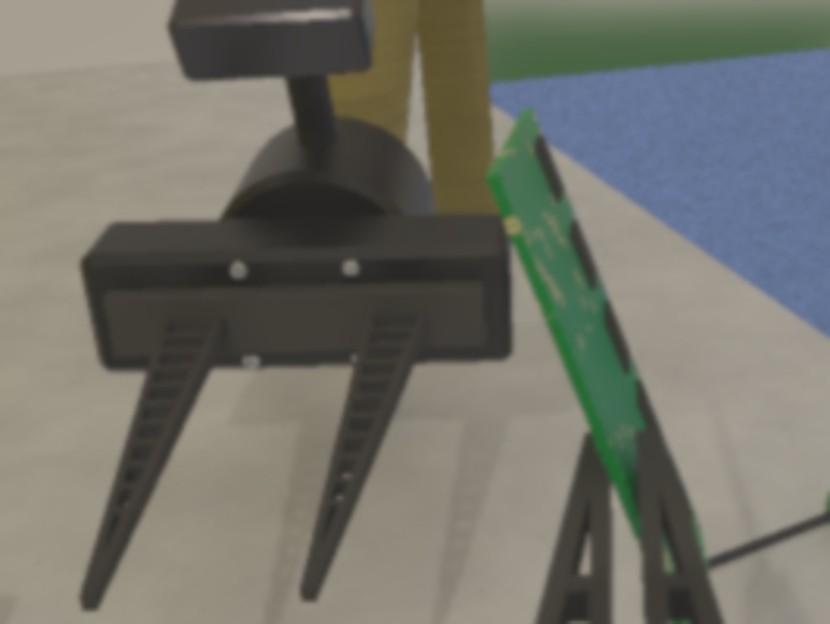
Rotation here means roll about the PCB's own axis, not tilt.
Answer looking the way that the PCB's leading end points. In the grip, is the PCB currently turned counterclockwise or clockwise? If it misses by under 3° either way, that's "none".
Counterclockwise
